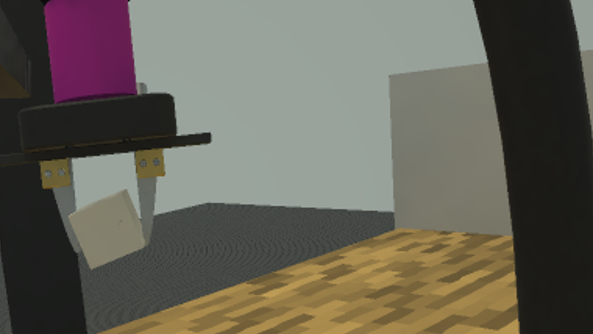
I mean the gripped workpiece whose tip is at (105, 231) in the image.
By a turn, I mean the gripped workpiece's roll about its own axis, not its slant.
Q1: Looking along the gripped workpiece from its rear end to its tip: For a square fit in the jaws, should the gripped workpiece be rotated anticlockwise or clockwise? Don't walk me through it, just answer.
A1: Anticlockwise
